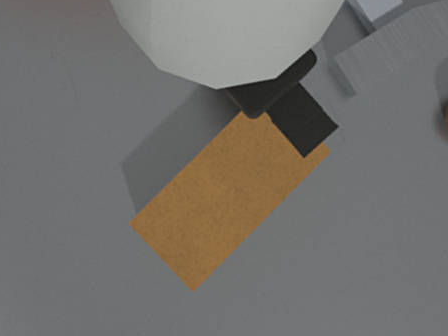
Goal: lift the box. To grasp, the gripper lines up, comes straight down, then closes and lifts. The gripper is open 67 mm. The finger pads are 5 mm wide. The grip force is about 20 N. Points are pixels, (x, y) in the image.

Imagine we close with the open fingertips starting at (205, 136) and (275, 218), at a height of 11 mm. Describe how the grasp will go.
It's held firmly, and lifts cleanly.
